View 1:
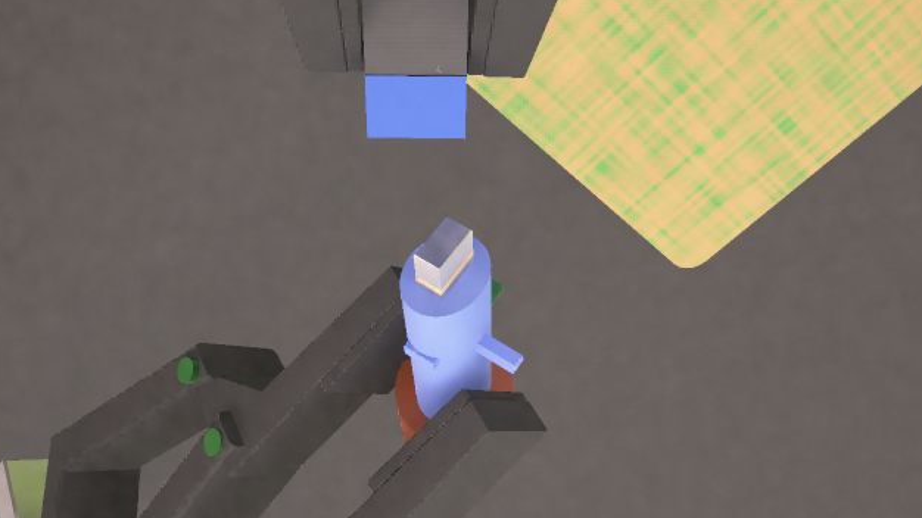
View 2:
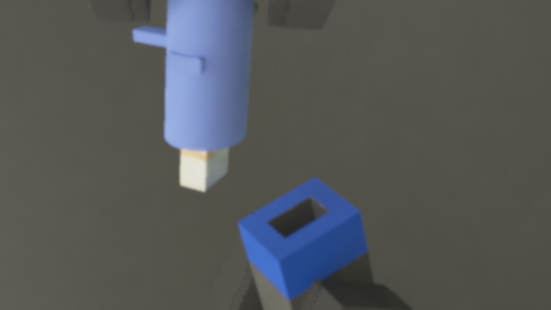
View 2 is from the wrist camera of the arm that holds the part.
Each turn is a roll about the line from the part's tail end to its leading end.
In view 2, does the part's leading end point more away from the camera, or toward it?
away
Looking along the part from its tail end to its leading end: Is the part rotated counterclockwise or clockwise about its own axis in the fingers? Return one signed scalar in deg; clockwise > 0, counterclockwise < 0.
27
